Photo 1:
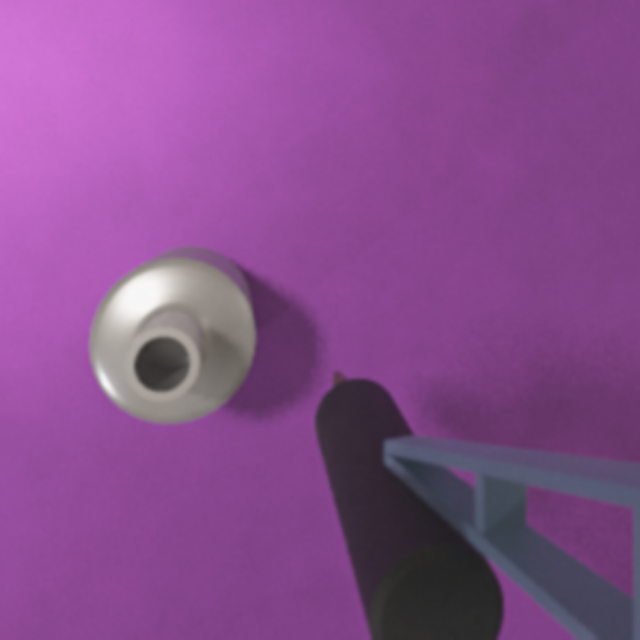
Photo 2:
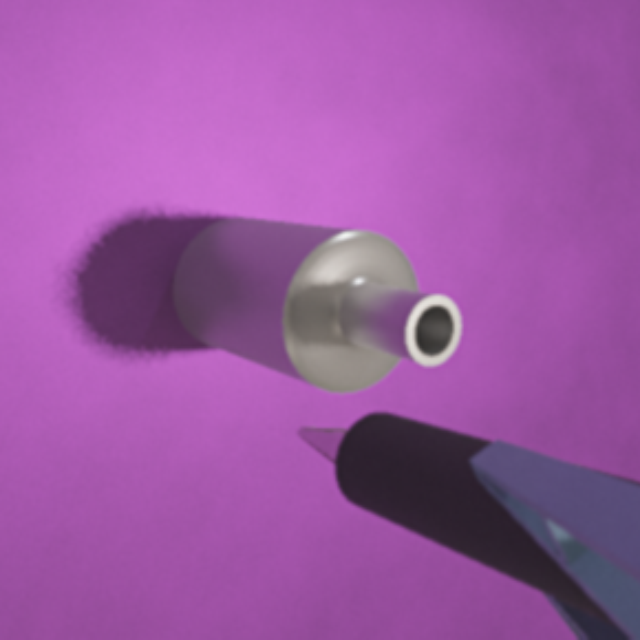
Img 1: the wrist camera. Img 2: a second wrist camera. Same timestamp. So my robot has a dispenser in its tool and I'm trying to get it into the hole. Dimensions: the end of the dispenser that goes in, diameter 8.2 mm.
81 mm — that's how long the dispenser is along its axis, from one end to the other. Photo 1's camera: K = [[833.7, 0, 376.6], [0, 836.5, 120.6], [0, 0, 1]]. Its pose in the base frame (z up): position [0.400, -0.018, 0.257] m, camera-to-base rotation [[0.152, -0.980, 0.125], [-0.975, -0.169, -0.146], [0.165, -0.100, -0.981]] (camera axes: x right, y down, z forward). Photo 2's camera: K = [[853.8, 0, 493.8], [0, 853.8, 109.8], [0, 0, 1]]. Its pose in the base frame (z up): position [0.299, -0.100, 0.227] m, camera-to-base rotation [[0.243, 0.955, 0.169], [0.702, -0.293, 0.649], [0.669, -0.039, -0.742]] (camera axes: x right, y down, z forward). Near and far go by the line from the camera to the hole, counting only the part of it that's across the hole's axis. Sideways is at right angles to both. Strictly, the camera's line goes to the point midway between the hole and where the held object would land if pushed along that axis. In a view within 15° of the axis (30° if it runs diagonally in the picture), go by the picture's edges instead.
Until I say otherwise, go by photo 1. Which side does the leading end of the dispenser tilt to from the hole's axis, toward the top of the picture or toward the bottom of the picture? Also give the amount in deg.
Up, 6 degrees

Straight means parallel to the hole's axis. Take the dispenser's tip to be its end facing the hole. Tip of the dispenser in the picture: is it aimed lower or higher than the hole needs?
higher

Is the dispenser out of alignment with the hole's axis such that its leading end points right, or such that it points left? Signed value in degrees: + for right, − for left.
0

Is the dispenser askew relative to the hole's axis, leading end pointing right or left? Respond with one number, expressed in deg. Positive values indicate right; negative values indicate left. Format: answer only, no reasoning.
0

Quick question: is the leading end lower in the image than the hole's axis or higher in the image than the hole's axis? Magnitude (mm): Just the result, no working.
Lower, 2.7 mm

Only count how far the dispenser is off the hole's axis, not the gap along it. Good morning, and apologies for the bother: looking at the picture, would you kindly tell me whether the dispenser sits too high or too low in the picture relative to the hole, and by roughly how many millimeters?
Too low, by 2.7 mm
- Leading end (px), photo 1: (337, 374)
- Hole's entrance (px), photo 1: (162, 364)
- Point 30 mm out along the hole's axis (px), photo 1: (145, 400)
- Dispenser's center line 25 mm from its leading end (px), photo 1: (356, 420)
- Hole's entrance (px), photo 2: (434, 330)
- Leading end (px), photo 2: (301, 431)
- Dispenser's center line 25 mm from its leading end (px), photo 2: (374, 458)
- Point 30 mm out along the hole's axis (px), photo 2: (539, 356)
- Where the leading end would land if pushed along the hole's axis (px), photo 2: (296, 429)
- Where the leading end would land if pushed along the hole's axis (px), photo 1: (336, 373)
